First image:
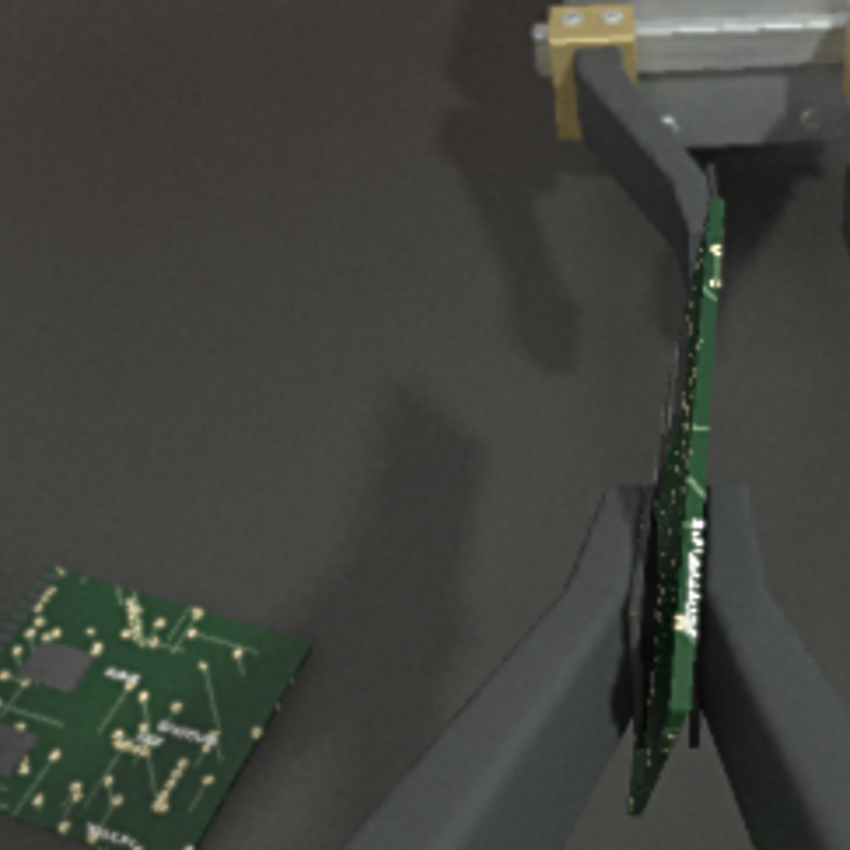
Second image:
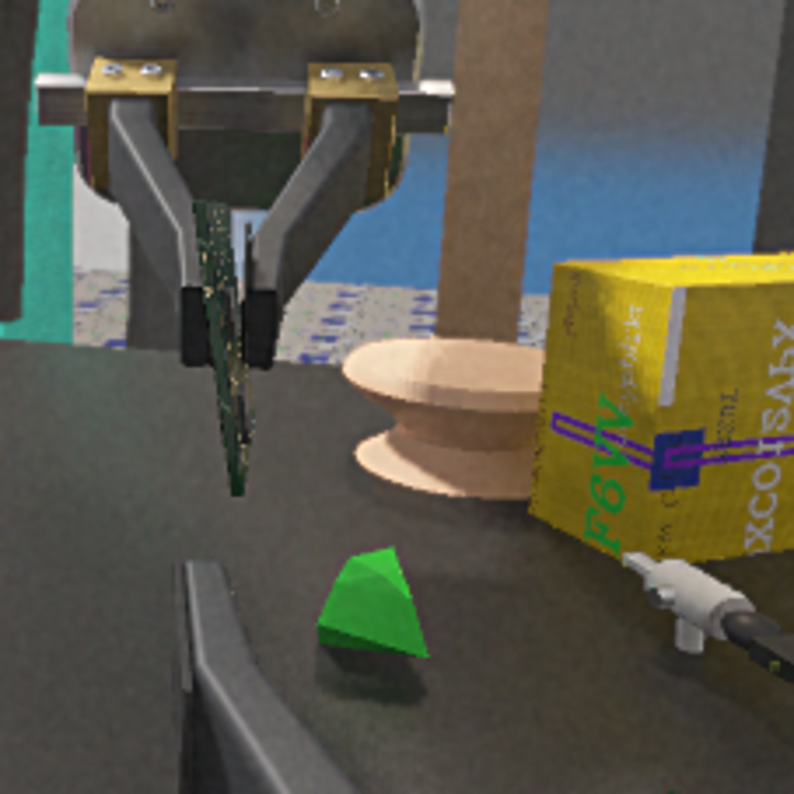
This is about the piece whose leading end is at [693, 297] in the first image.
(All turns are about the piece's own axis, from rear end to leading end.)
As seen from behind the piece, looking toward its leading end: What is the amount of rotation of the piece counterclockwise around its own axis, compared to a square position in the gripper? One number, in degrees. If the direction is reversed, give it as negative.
-9.9
